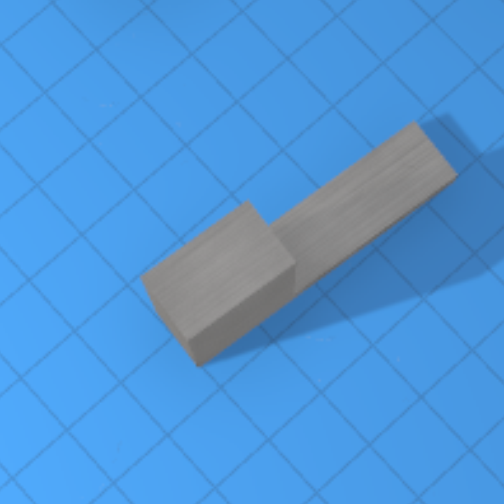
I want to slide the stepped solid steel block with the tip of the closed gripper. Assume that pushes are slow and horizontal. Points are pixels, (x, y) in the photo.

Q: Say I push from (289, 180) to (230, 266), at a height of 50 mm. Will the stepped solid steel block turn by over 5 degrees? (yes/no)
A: yes
